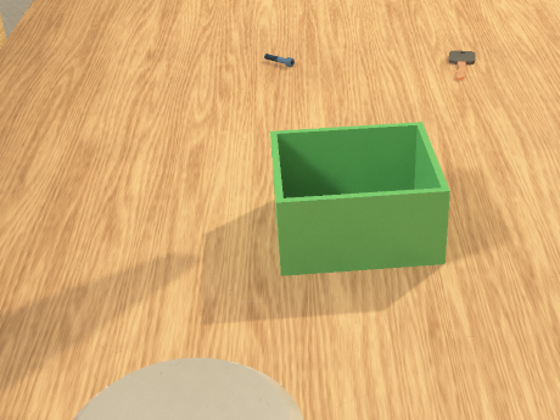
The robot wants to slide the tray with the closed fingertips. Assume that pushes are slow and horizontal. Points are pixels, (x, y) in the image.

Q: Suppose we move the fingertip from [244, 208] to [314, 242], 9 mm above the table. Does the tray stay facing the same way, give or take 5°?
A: No.

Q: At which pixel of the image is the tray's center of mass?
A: [354, 203]

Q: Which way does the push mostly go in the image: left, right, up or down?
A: right
